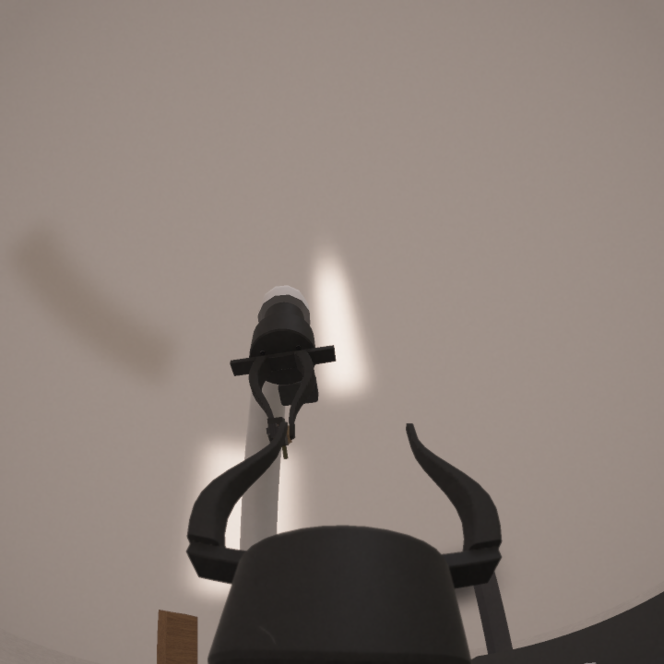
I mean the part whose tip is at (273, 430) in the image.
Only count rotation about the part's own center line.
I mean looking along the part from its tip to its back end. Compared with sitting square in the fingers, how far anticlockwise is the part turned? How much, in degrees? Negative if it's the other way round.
0

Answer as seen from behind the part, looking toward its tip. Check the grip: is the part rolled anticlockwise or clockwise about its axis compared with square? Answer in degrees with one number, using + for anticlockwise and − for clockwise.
0

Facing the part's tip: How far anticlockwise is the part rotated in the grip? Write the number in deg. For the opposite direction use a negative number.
0
